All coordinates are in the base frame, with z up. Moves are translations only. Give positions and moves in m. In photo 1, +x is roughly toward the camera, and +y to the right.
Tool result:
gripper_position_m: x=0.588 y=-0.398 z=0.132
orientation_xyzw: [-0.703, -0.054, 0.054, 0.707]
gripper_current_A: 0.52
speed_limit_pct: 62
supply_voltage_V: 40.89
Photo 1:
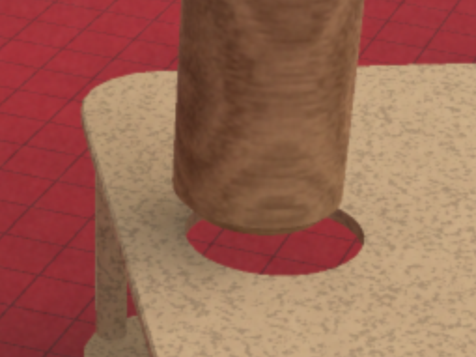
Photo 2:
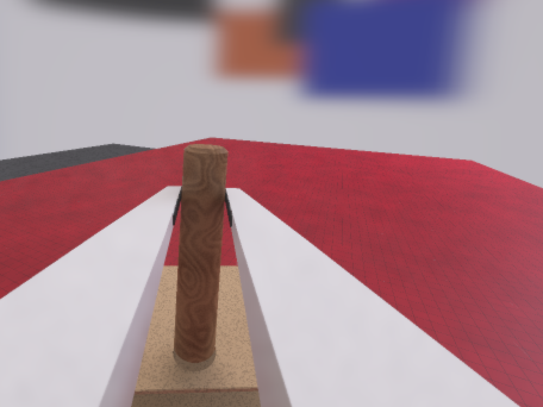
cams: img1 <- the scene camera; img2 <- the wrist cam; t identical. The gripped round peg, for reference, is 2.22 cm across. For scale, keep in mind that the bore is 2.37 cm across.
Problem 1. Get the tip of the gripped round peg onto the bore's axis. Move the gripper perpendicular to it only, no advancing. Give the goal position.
x=0.588 y=-0.395 z=0.132
